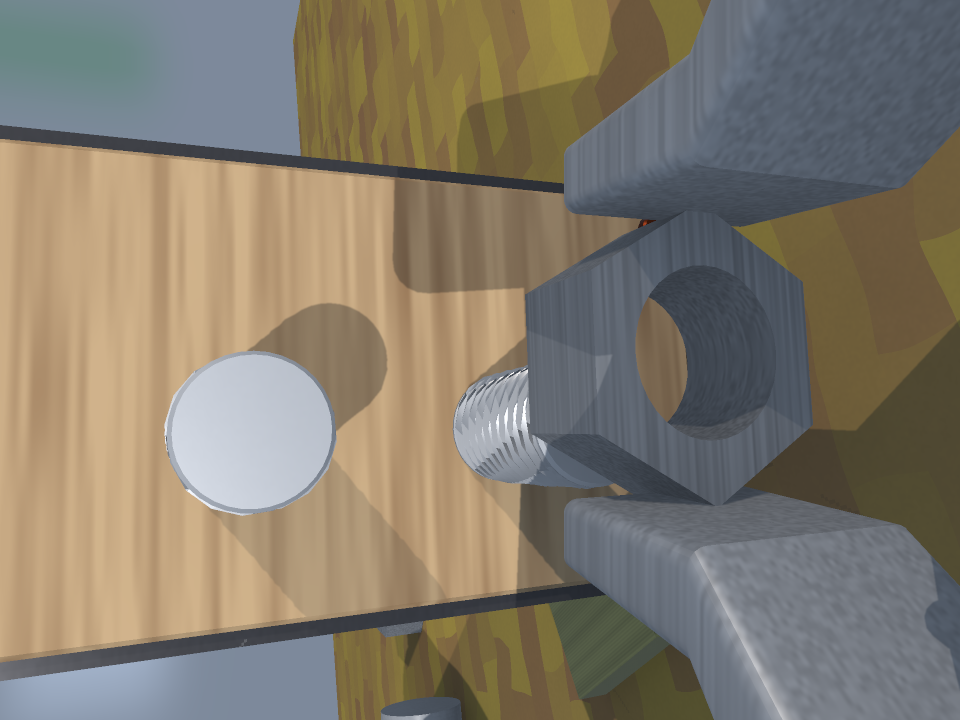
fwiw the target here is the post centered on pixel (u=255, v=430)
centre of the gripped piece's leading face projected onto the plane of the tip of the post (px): [617, 365]
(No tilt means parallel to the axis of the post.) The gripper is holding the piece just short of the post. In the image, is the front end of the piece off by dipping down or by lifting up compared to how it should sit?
up
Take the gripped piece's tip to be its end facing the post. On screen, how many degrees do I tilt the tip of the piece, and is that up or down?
2°, down
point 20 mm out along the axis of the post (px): [282, 420]
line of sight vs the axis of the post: 5 deg
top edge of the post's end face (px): [238, 356]
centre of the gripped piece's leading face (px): [627, 363]
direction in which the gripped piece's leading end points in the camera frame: [-0.39, 0.09, 0.92]
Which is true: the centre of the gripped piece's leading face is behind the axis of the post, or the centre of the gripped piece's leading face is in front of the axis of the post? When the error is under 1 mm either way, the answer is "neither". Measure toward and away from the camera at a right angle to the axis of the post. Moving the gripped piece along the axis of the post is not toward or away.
behind
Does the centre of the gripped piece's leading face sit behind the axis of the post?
yes
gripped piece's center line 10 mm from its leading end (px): [684, 355]
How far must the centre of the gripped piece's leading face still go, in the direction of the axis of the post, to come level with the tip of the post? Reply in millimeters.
Unclear when looking along the axis: roughly 0 to 5 mm. A side view would settle it.
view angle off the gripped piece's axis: 35 deg
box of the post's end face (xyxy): [172, 355, 331, 509]
